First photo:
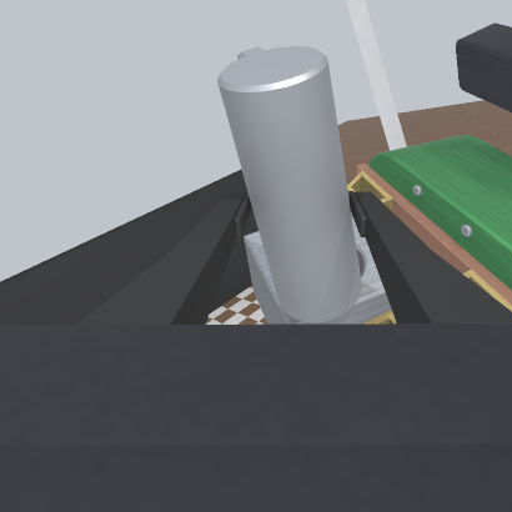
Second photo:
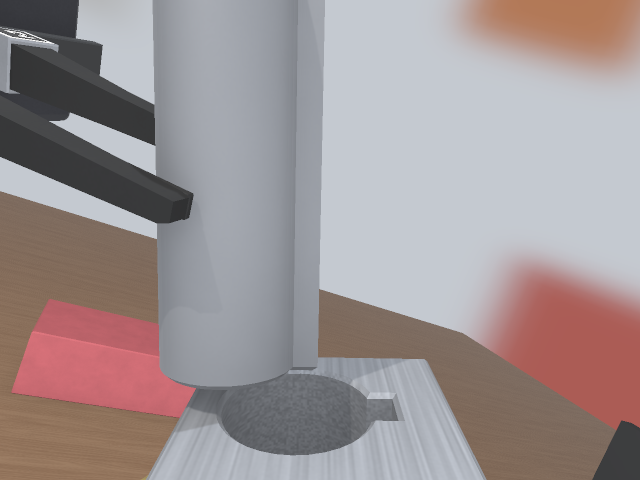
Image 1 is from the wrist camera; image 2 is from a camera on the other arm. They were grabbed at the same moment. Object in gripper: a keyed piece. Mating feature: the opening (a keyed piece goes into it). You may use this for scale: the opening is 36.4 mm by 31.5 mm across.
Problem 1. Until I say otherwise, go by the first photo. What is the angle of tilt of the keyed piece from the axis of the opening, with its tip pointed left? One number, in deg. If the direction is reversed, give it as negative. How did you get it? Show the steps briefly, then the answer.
Tip at x=319, y=289
50 mm back along its center line: x=294, y=173
If it were straight, that would be at x=308, y=169
The difference has a component of 13.7 px left
At about 3.26 px/mm, that's 13.7 / 3.26 = 4.2 mm
Its back end leans asin(4.2 / 50) = 5° that way, so its tip points right
Answer: -5
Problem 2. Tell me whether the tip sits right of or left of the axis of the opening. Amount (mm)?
Left, 2.7 mm
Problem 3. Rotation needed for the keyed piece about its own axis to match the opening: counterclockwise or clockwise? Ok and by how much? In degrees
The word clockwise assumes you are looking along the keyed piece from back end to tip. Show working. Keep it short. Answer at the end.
Across its tip, its midline runs from x=284, y=306 to x=353, y=273
Matched to the opening, that would run from x=284, y=305 to x=353, y=273
So it's rolled about 1° counterclockwise
Answer: Clockwise, 1°
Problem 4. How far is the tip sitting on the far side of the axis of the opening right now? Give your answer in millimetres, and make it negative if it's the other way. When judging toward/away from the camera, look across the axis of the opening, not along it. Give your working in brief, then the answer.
The first photo: tip at x=319, y=289, opening at x=324, y=262
The second photo: tip at x=229, y=364, opening at x=297, y=404
Let g be the gap along the axis, d the offset away from the first photo's camera, and s the offset to the right in the first photo
s ≈ -2.7 mm
In the first photo it looks -9.2 mm out along the axis: 0.74 g + 0.67 d + 0.01 s = -9.2
In the second photo it looks 8.8 mm out along the axis: 0.86 g - 0.21 d - 0.46 s = 8.8
Solving: g = 4.3 mm, d = -18.4 mm
Answer: -18.4
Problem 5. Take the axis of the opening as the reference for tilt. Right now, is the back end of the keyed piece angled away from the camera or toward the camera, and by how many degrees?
Toward the camera, 2 degrees
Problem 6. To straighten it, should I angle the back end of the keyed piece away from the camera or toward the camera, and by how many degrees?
Away from the camera, 2 degrees
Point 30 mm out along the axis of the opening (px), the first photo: x=319, y=199
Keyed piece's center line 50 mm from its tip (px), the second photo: x=229, y=141
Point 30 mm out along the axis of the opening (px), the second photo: x=297, y=265
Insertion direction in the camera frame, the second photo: [-0.01, 0.98, 0.20]
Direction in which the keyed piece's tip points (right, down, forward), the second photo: [-0.02, 0.99, 0.11]
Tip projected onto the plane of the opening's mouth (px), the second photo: x=230, y=381
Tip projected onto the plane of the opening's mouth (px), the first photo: x=320, y=297
